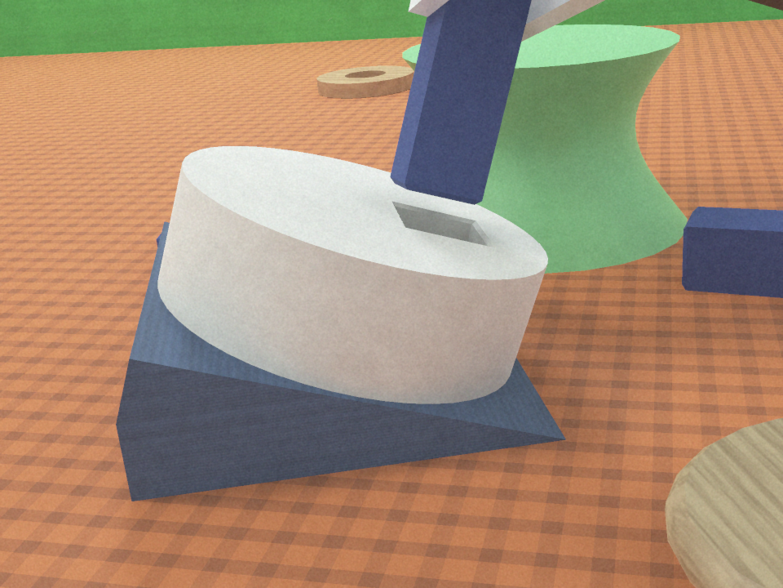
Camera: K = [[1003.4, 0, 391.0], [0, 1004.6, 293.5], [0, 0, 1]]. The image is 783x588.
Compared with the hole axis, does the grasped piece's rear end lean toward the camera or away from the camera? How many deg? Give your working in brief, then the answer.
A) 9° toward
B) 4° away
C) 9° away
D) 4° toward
If it were straight, the grasped piece would be seen about 78° from end-on
It's seen about 87° from end-on
Its rear end leans 87 - 78 = 9° away from the camera, so its tip points toward the camera
So: C

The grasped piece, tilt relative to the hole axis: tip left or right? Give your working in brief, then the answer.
Tip at (433, 193)
30 mm back along its center line: (465, 61)
If it were straight, that would be at (471, 63)
The difference has a component of 7.0 px left
At about 4.55 px/mm, that's 7.0 / 4.55 = 1.5 mm
Its rear end leans asin(1.5 / 30) = 3° that way, so its tip points right
So: right

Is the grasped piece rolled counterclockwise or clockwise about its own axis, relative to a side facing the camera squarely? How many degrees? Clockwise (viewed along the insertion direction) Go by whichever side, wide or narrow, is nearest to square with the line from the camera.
counterclockwise, 14°

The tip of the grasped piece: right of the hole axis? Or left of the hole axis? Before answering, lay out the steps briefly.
Tip at (433, 193), hole at (442, 223)
Gap along the axis ≈ 5.3 mm
Pushed straight in, it lands at (427, 215)
Its miss has a component of 16.8 px left
Scale that way ≈ 4.42 px/mm
Offset = 16.8 / 4.42 = 3.8 mm
So: left

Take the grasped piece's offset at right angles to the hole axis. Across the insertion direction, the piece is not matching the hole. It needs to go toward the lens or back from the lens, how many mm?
Toward the lens, 3.4 mm.

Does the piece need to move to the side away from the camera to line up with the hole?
No

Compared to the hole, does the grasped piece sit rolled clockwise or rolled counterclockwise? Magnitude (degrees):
0°
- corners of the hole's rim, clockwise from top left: (395, 202), (473, 220), (491, 246), (408, 227)
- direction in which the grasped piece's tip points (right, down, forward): [-0.23, 0.96, 0.15]
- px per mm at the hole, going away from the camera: 1.0
